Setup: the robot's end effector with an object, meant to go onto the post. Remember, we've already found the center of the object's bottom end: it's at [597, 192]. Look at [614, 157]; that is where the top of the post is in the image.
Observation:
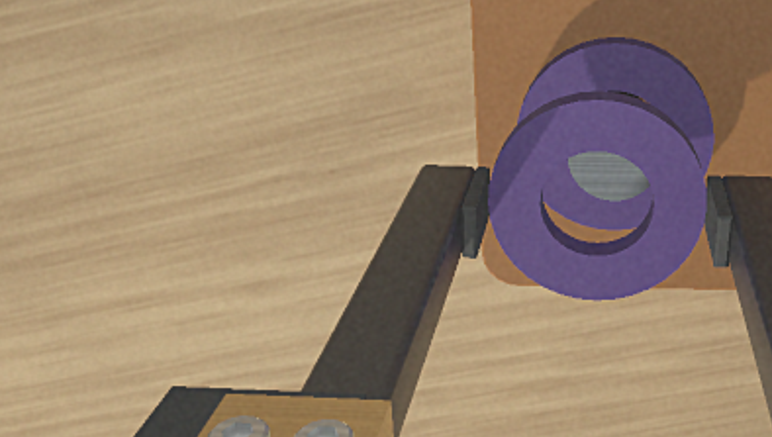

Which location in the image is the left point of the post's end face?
[567, 157]

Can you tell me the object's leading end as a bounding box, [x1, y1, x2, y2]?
[492, 91, 703, 285]

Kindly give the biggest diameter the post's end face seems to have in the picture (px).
94 px

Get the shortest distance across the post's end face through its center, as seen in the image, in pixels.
87 px

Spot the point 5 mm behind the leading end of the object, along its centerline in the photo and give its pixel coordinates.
[597, 203]

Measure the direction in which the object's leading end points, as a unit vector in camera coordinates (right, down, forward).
[0.04, -0.39, 0.92]

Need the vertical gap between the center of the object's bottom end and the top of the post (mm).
6 mm

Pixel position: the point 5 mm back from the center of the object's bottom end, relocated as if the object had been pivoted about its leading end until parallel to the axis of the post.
[597, 203]

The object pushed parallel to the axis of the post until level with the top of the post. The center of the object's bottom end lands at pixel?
[597, 181]

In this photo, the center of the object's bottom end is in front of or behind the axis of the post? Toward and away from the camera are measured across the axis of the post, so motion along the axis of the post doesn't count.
Behind

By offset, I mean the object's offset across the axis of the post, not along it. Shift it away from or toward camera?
Toward

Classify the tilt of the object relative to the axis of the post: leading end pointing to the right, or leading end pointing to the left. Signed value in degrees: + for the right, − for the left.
0
